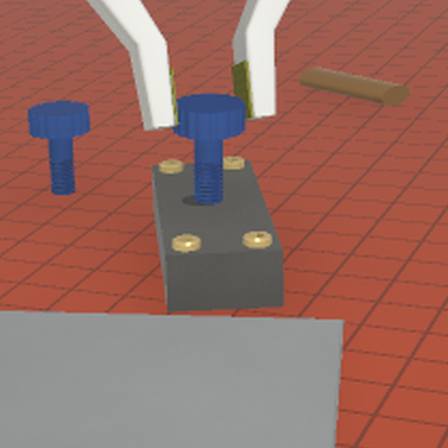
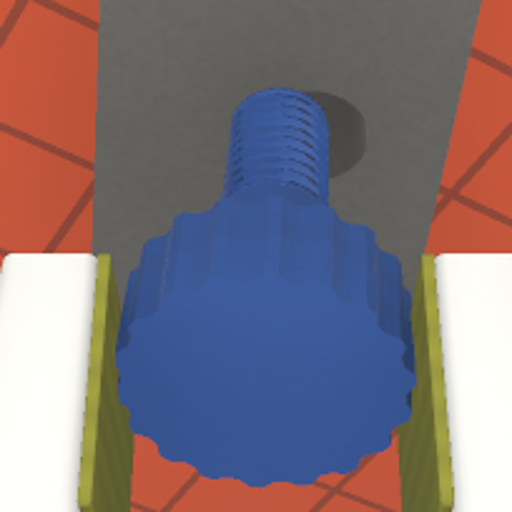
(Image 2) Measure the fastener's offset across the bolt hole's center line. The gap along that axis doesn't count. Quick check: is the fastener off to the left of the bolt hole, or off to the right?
It's off to the left.
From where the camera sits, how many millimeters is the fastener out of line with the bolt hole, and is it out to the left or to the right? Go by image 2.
2 mm, to the left
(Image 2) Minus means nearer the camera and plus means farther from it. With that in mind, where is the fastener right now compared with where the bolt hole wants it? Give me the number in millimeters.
-1 mm
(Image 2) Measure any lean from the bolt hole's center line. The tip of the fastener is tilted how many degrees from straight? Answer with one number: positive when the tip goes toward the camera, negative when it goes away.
-2°
